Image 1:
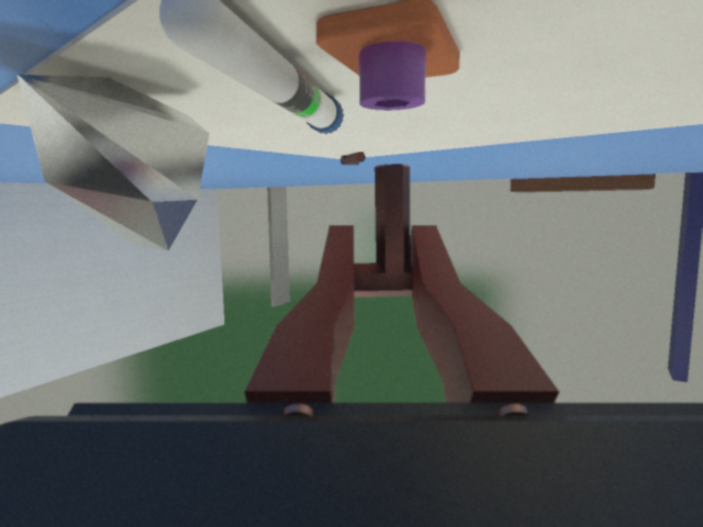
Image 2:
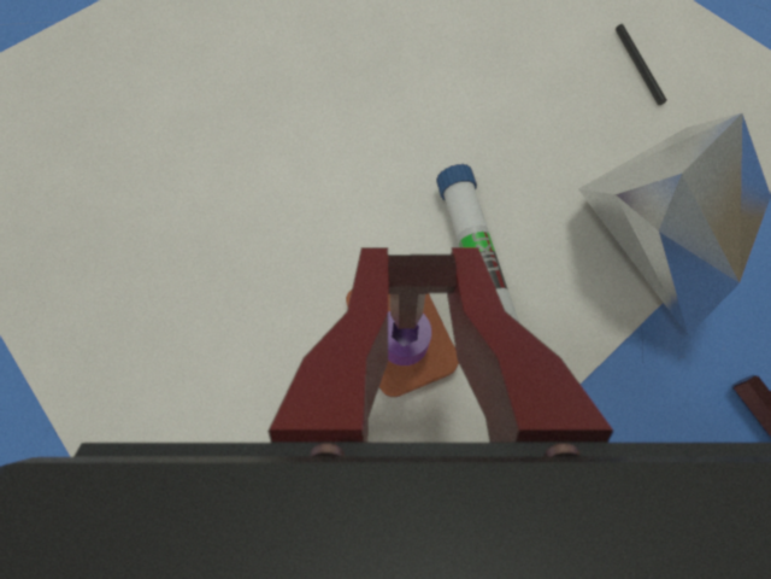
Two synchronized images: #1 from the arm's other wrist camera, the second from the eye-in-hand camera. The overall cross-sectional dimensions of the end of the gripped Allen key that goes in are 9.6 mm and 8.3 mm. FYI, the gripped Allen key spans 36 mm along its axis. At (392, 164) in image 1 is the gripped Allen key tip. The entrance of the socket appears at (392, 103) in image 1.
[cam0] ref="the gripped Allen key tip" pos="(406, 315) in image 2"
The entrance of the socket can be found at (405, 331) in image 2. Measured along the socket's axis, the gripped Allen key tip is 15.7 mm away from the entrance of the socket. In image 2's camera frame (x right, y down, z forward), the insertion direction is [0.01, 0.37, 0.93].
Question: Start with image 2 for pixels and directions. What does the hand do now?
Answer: Turn the gripped Allen key 22° counterclockwise, as seen from its rear end. Then push it straight in.
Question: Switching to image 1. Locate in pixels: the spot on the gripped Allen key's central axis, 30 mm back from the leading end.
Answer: (393, 275)
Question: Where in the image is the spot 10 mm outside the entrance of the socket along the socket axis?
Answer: (392, 142)
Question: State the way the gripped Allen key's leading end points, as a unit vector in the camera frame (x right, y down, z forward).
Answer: [-0.02, -0.99, -0.14]
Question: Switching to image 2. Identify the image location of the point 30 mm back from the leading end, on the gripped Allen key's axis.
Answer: (408, 276)
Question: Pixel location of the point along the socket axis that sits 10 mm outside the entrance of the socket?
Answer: (406, 322)
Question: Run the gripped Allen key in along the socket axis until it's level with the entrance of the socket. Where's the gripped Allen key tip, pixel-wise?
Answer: (405, 330)
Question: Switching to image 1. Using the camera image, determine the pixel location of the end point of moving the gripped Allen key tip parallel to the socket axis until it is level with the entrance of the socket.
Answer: (392, 103)
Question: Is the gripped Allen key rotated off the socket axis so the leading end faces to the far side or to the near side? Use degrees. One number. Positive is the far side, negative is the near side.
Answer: 0
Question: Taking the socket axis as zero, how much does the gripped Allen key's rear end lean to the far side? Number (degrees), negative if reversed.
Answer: 0
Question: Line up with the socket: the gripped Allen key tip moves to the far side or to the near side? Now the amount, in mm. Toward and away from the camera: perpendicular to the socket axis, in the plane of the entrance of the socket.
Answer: Near side, 0.2 mm
